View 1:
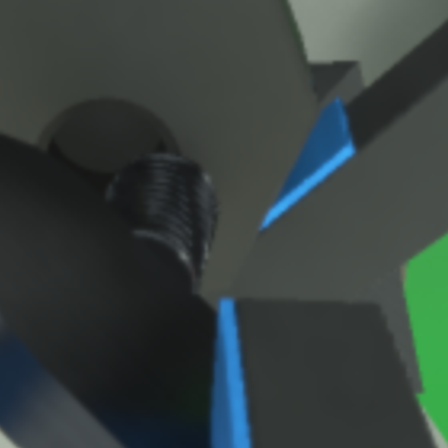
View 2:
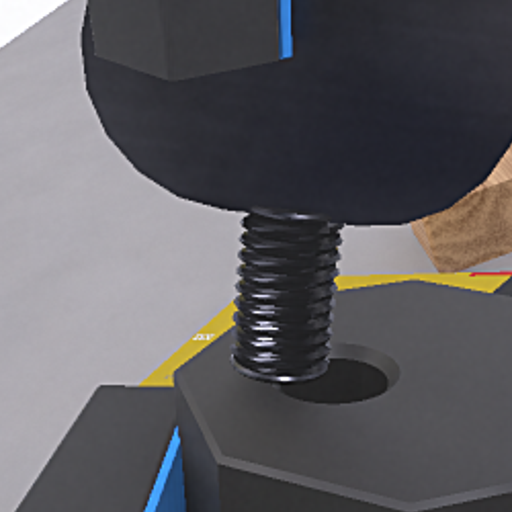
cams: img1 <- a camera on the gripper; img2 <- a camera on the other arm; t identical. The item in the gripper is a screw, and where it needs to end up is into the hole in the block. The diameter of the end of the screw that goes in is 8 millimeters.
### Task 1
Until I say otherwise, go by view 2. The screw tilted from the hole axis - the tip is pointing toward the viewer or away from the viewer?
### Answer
toward
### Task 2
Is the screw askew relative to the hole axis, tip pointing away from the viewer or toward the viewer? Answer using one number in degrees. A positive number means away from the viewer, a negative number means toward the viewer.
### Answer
-5
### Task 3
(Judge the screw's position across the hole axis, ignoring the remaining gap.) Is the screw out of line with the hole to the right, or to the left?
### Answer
left
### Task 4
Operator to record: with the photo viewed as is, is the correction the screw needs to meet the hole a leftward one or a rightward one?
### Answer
Rightward
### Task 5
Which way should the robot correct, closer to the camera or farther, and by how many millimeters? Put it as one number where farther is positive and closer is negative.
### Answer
+1.1 mm
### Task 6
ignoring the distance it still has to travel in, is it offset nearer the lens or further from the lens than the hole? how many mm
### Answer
nearer the lens, 1.1 mm
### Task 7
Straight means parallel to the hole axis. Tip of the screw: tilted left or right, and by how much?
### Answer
Left by 7°
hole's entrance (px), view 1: [106, 168]
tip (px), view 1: [164, 201]
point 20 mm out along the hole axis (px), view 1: [104, 297]
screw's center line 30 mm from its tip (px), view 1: [96, 413]
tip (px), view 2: [278, 366]
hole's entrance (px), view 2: [334, 372]
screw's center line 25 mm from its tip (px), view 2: [309, 46]
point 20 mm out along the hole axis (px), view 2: [331, 130]
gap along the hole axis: 1.2 mm
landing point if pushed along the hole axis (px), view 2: [279, 379]
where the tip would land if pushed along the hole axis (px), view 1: [164, 194]
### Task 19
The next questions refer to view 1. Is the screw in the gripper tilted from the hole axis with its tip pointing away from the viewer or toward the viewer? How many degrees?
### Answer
away, 1 degree
